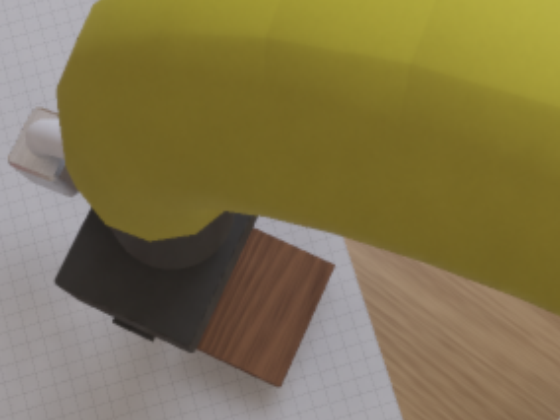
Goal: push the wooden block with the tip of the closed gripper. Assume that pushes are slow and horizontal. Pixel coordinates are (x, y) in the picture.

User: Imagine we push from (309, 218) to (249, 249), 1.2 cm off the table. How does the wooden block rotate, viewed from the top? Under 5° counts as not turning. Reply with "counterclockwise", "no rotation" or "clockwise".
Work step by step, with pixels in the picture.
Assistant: In the picture, it goes mostly left.
The center of mass is at (261, 307).
The push's line passes above the center of mass.
Pushing left, above the center of mass, turns it counterclockwise.
Answer: counterclockwise
